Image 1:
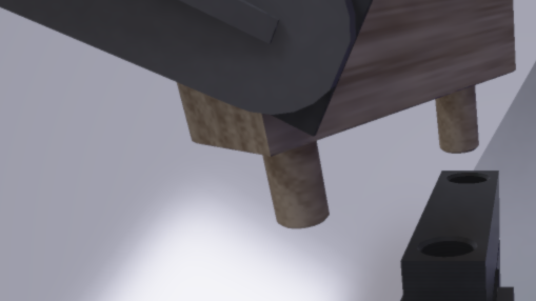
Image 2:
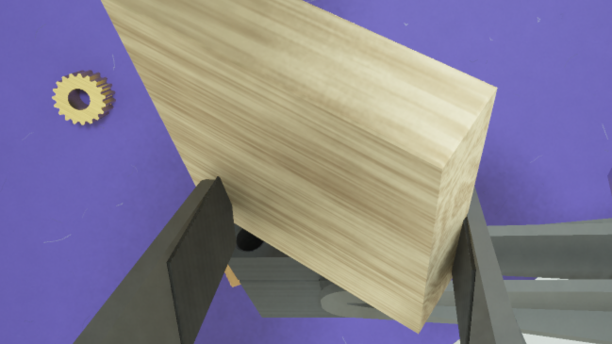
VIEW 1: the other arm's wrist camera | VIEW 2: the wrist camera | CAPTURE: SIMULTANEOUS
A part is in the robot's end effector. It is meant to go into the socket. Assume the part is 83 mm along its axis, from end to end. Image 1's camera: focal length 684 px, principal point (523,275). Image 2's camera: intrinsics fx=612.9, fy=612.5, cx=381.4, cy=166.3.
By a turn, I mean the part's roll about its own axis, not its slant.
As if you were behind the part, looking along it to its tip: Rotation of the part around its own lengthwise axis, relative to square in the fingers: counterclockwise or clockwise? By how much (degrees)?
30° clockwise
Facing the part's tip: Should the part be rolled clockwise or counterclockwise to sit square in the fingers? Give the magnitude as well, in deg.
30° clockwise
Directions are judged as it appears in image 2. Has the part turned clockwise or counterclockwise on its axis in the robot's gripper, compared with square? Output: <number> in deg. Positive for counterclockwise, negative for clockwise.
-30
